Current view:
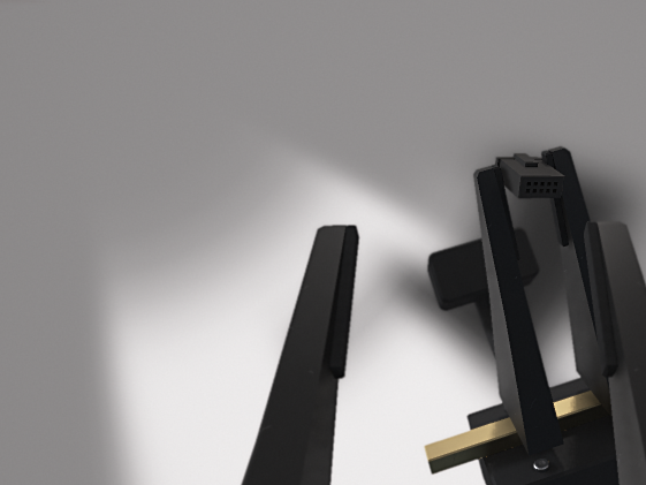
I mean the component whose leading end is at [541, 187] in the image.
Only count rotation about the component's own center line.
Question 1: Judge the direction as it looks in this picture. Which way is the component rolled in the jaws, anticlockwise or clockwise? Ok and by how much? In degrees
17.4 degrees clockwise
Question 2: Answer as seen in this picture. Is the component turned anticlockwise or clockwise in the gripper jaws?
Clockwise
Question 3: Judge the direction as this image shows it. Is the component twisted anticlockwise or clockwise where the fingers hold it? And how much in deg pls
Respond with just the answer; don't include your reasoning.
17.4 degrees clockwise
